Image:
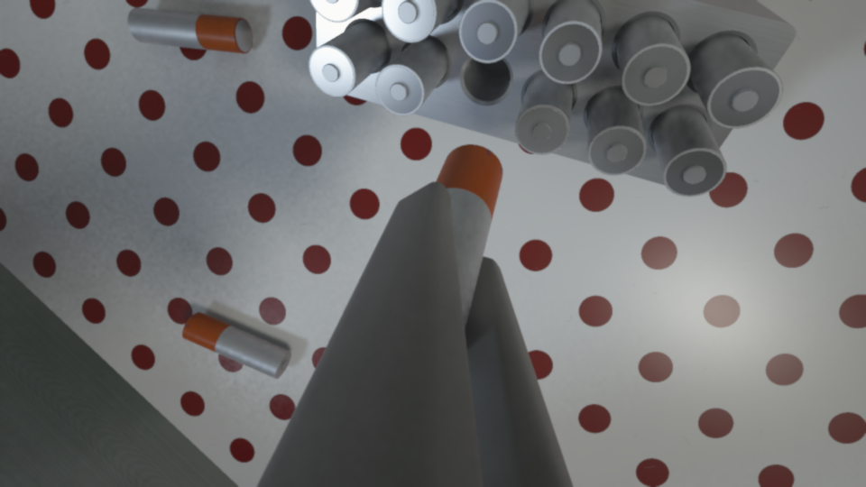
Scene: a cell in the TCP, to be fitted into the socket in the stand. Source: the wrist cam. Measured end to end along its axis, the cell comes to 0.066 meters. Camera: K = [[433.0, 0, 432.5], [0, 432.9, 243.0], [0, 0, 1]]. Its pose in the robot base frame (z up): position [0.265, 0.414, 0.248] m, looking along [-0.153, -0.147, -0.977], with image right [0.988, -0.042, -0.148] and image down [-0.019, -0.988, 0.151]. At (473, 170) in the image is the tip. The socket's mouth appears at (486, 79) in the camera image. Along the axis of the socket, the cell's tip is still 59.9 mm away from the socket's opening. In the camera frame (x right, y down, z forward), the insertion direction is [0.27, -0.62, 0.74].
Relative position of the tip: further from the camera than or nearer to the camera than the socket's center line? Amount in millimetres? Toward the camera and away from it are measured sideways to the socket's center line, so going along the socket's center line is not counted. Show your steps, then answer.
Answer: Tip at (473, 170), socket at (486, 79)
Gap along the axis ≈ 59.9 mm
Pushed straight in, it lands at (502, 98)
Its miss has a component of 10.5 px further from the camera
Scale that way ≈ 2.46 px/mm
Offset = 10.5 / 2.46 = 4.3 mm
Answer: 4.3 mm further
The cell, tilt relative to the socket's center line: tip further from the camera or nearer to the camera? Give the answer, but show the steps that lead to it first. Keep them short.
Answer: If it were straight, the cell would be seen about 31° from end-on
It's seen about 33° from end-on
Its rear end leans 33 - 31 = 2° further from the camera, so its tip points nearer to the camera
Answer: Nearer
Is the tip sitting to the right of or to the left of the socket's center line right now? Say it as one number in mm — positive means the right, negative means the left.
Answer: 9.4
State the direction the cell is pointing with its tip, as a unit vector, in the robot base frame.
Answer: [0.15, 0.52, -0.84]
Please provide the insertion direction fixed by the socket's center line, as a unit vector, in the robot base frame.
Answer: [0.16, 0.49, -0.86]
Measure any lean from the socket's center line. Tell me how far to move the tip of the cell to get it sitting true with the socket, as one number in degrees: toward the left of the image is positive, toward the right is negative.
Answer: -2°
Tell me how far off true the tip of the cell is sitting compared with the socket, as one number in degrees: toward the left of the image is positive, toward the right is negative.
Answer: 2°
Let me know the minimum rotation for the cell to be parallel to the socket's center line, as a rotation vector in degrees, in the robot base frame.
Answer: [-2, -1, -1]
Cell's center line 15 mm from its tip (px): (463, 198)
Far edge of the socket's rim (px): (476, 100)
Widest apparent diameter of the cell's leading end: 60 px
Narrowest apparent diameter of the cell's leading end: 50 px
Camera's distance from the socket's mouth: 18.8 cm
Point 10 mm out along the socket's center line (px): (481, 88)
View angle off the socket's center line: 21°
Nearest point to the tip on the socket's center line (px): (450, 146)
